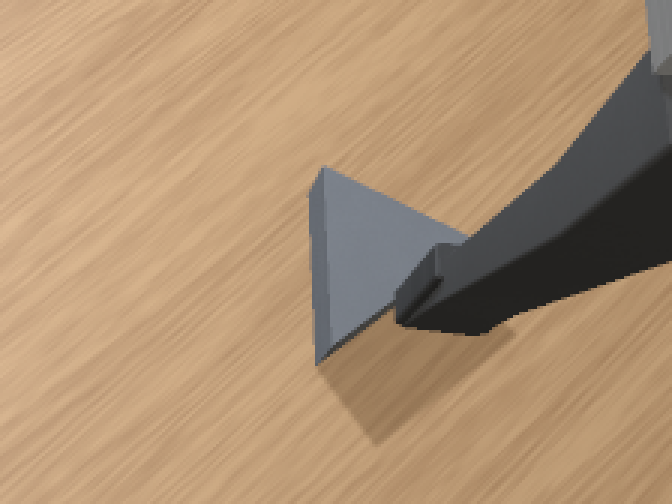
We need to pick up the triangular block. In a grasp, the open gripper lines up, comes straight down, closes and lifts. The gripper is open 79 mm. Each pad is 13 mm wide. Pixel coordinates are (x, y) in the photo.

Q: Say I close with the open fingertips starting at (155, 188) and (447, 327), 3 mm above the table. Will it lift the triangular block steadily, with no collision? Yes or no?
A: Yes
